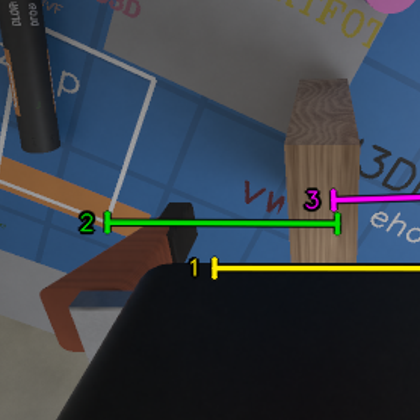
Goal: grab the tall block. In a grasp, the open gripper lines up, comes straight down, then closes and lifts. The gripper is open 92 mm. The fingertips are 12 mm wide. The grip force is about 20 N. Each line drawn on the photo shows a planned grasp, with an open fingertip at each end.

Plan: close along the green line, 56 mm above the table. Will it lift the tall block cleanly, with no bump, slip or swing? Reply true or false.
false
